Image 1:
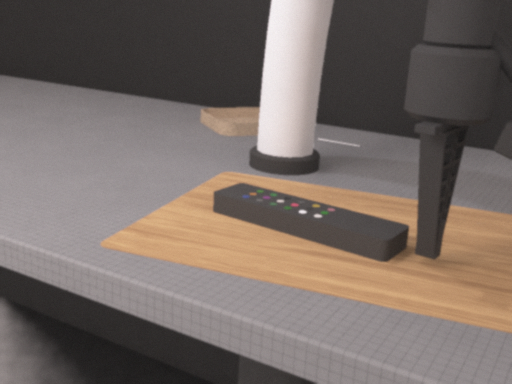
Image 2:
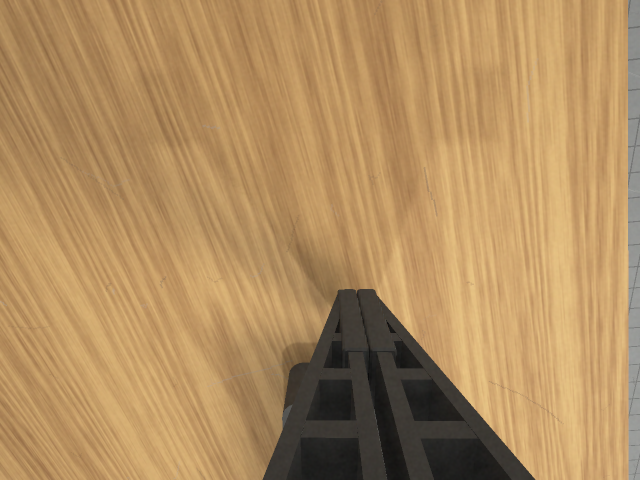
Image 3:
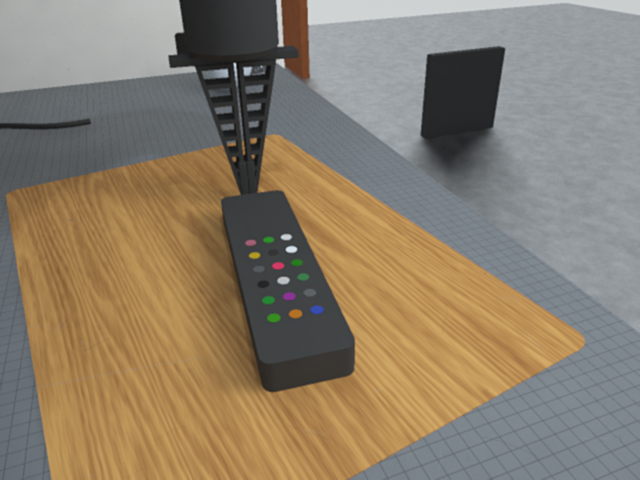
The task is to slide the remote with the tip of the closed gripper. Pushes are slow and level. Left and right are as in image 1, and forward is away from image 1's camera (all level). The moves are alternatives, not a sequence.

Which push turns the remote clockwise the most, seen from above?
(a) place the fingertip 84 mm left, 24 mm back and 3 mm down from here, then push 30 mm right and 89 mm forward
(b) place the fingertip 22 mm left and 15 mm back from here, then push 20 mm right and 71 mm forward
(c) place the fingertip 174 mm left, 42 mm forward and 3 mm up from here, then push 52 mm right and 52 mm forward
(c)

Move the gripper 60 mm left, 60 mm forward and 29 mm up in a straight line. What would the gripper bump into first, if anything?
The remote

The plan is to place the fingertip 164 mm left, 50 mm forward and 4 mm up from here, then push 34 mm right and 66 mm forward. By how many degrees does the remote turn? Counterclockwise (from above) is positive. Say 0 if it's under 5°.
-27

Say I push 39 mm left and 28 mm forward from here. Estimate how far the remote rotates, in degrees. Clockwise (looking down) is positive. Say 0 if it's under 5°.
0

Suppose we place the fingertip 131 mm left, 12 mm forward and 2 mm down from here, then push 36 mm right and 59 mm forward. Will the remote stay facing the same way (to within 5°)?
Yes.

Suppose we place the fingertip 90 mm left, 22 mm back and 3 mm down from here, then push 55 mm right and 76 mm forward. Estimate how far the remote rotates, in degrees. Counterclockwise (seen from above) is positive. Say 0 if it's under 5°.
29
